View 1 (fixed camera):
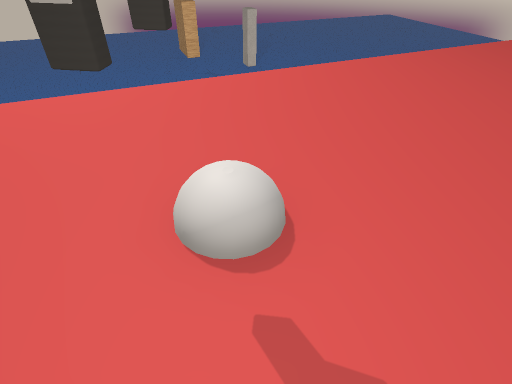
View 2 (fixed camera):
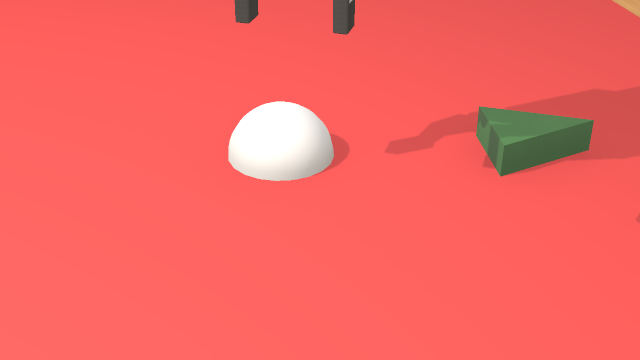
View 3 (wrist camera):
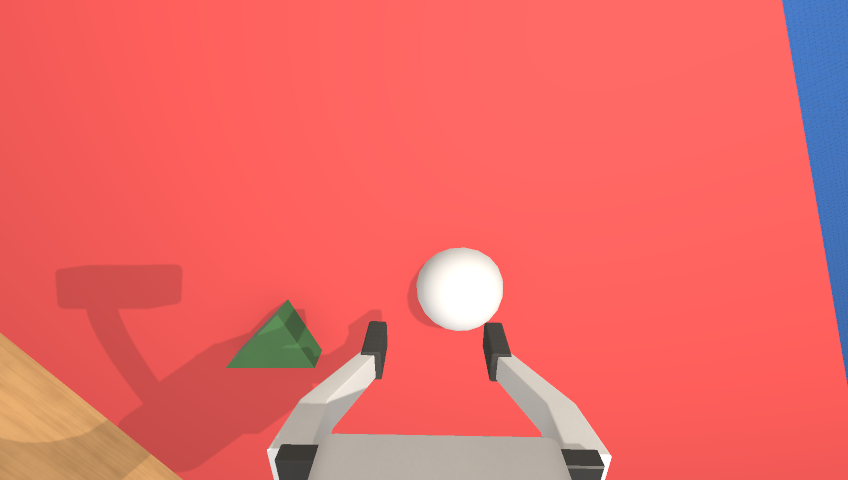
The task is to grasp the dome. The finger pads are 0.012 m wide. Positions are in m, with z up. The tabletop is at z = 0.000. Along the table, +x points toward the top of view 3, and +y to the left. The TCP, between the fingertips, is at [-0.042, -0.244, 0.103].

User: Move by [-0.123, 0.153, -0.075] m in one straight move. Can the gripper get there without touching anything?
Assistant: Yes

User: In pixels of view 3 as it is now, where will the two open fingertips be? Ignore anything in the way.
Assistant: [220, 395] and [277, 396]

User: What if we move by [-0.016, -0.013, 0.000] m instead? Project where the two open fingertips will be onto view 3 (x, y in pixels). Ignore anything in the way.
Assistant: [412, 359] and [505, 361]

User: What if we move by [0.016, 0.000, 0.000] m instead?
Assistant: [385, 305] and [485, 306]

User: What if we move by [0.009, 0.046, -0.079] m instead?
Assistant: [334, 251] and [403, 252]

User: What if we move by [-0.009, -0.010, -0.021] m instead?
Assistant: [409, 323] and [495, 324]

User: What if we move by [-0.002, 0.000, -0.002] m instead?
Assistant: [387, 334] and [482, 335]

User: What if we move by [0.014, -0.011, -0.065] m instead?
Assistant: [415, 253] and [488, 254]
